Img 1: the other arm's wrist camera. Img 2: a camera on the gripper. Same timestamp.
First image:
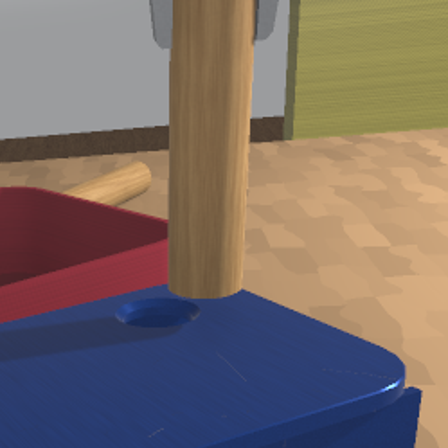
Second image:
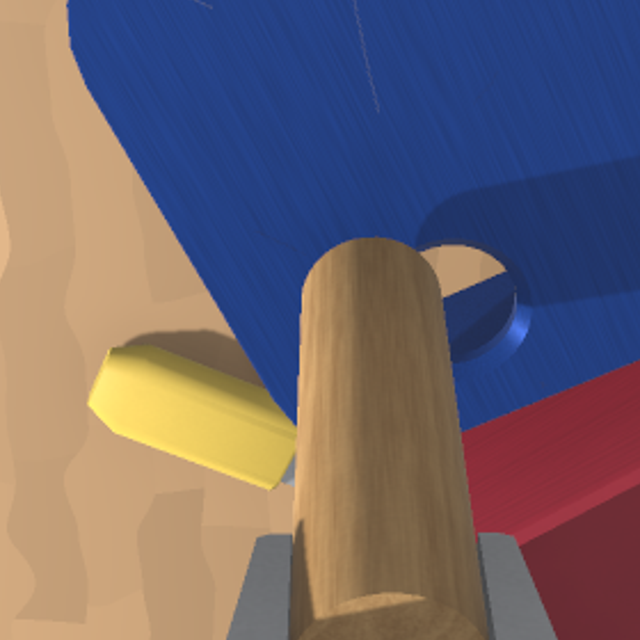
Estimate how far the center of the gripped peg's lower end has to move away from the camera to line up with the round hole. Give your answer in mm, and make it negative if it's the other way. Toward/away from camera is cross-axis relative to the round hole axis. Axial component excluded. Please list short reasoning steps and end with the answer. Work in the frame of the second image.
The second image: tip at [371, 301], round hole at [450, 312]
The first image: tip at [204, 285], round hole at [157, 312]
Let g be the gap along the axis, d the offset away from the second image's camera, and s the offset to the right in the second image
s ≈ -11.1 mm
In the second image it looks -3.3 mm out along the axis: 0.48 g + 0.88 d + 0.04 s = -3.3
In the first image it looks 6.7 mm out along the axis: 0.94 g + 0.34 d - 0.08 s = 6.7
Solving: g = 9.2 mm, d = -8.2 mm
Answer: 8.2
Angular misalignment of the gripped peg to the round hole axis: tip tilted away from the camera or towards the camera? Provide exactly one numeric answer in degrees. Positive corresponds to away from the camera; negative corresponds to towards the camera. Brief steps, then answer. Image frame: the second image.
Tip at [371, 301]
50 mm back along its center line: [381, 498]
If it were straight, that would be at [386, 508]
The difference has a component of 10.9 px towards the camera
At about 7.23 px/mm, that's 10.9 / 7.23 = 1.5 mm
Its tail end leans asin(1.5 / 50) = 2° that way, so its tip points away from the camera
Answer: 2
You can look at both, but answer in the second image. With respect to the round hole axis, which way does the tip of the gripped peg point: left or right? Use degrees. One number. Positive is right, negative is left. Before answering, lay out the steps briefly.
Tip at [371, 301]
50 mm back along its center line: [381, 498]
If it were straight, that would be at [386, 508]
The difference has a component of 3.6 px left
At about 8.85 px/mm, that's 3.6 / 8.85 = 0.4 mm
Its tail end leans asin(0.4 / 50) = 0° that way
Answer: 0
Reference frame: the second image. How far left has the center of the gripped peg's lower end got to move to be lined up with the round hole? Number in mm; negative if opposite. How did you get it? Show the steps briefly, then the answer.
Tip at [371, 301], round hole at [450, 312]
Gap along the axis ≈ 9.2 mm
Pushed straight in, it lands at [369, 272]
Its miss has a component of 76.0 px left
Scale that way ≈ 6.85 px/mm
Offset = 76.0 / 6.85 = 11.1 mm
Answer: -11.1
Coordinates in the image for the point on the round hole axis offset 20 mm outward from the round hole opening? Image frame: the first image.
[156, 243]
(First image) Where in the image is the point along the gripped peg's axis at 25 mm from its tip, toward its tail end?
[207, 194]
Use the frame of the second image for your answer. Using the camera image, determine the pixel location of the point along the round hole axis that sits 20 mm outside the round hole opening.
[462, 381]
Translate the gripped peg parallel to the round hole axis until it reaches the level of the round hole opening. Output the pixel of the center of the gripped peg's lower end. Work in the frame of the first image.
[204, 317]
